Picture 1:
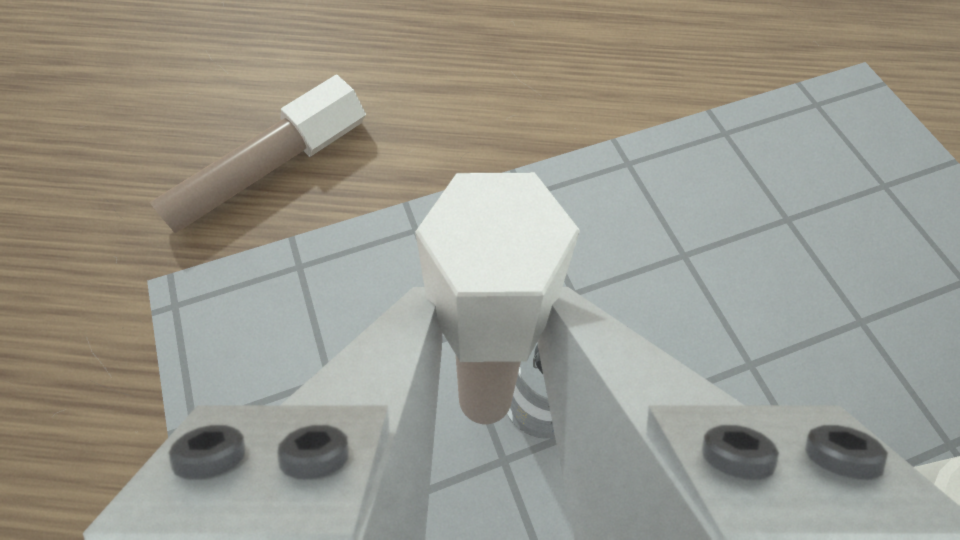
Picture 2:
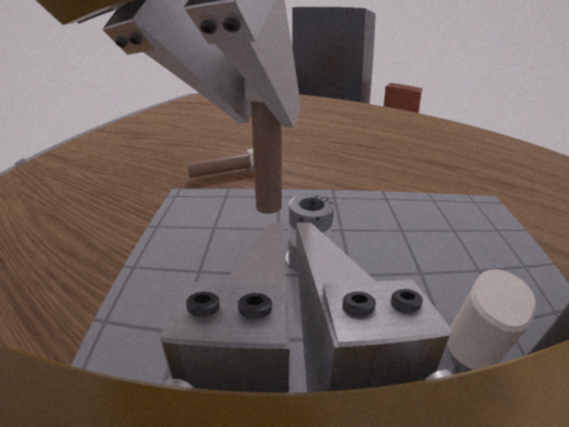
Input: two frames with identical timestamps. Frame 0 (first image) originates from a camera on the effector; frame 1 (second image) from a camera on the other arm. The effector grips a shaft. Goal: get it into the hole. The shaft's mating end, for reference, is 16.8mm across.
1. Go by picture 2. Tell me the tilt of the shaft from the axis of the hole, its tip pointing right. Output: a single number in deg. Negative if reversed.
0
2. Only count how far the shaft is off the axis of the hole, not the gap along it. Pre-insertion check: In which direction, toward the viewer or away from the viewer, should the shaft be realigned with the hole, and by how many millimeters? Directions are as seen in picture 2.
Away from the viewer, 4.3 mm
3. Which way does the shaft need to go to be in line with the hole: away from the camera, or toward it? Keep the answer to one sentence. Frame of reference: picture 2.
It needs to go away from the camera.
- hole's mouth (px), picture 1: (560, 356)
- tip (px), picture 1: (485, 397)
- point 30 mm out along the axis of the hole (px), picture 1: (574, 321)
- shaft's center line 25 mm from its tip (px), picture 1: (487, 374)
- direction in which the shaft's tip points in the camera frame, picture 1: [0.00, 0.45, 0.89]
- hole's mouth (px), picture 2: (311, 204)
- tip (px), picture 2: (268, 206)
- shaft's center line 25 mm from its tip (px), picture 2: (267, 171)
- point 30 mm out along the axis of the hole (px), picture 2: (313, 162)
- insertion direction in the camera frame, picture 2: [0.01, 0.84, 0.55]
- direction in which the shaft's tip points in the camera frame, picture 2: [0.01, 0.84, 0.55]
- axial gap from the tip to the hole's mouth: 0.1 mm
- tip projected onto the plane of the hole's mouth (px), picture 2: (268, 206)
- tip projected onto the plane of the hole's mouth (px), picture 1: (485, 397)
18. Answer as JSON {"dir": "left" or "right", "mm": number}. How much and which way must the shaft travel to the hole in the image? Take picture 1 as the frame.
{"dir": "right", "mm": 19.8}
